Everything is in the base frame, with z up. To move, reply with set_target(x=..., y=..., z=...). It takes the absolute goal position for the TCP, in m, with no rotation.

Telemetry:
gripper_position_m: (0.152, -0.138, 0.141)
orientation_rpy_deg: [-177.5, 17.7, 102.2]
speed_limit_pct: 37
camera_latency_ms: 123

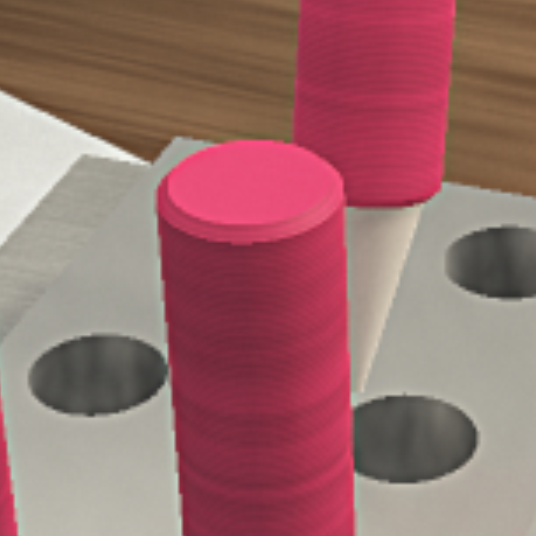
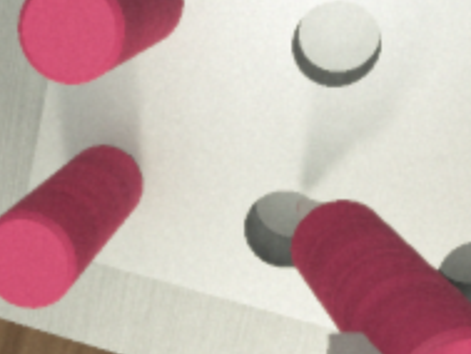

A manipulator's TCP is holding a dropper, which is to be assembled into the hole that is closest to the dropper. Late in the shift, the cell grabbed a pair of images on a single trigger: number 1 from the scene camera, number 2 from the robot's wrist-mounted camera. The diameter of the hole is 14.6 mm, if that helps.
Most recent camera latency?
123 ms

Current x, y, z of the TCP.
(0.152, -0.138, 0.141)
